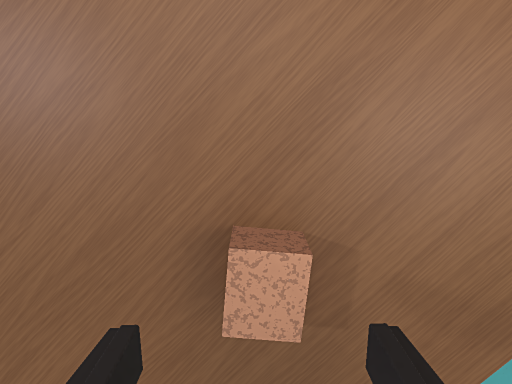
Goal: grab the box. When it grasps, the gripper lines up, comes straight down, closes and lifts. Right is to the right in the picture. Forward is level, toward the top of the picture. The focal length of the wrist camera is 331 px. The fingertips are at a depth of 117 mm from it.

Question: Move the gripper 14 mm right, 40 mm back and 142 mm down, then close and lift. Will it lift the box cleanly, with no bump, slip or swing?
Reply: Yes

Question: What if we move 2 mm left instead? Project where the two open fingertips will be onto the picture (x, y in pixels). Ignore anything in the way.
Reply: [135, 346] and [360, 344]
